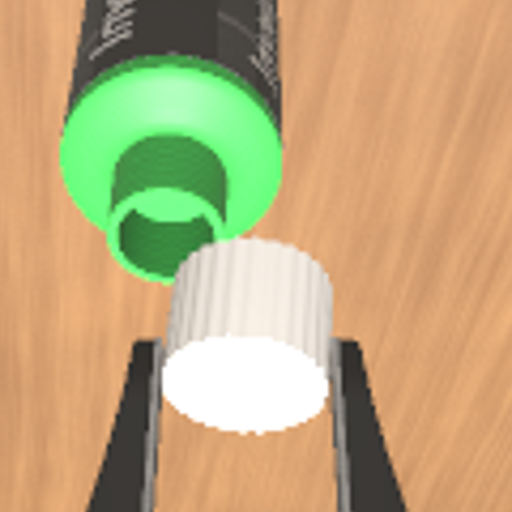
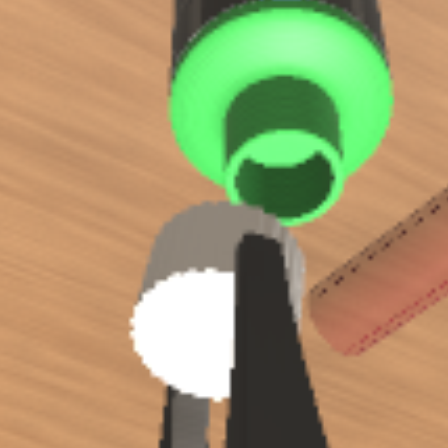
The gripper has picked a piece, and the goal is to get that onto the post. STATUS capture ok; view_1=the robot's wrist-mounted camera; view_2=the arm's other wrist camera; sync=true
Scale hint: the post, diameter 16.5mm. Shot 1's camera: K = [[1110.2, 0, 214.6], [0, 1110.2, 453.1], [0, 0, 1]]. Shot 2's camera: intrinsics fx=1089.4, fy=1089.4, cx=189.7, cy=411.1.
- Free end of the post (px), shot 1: [166, 239]
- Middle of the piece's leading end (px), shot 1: [253, 291]
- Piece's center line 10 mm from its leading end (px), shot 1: [247, 351]
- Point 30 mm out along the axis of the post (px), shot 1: [154, 401]
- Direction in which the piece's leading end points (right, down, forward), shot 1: [0.09, -0.85, 0.51]
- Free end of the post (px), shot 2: [284, 181]
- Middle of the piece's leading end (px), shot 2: [227, 266]
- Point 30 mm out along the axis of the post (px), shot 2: [293, 341]
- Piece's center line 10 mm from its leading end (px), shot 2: [219, 310]
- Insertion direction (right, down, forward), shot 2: [0.02, -0.77, 0.64]
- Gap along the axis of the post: 6 mm
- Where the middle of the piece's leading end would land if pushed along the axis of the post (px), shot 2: [226, 235]
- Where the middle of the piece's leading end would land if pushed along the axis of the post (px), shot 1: [252, 260]
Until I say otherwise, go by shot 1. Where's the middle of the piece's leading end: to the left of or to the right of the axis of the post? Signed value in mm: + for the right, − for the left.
12
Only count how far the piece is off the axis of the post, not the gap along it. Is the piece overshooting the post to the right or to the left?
right
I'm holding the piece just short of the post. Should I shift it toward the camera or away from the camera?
I should shift it toward the camera.
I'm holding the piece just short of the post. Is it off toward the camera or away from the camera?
It's off away from the camera.
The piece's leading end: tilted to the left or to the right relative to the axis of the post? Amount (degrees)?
Right, 4°
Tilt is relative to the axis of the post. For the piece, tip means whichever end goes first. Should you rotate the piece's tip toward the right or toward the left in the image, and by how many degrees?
Toward the left, 4°
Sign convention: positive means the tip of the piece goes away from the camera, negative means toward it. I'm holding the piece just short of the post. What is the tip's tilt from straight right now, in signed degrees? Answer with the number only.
-9
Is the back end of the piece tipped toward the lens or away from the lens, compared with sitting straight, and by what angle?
Away from the lens, 9°
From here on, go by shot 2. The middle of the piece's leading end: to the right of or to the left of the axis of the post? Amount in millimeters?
Left, 8 mm
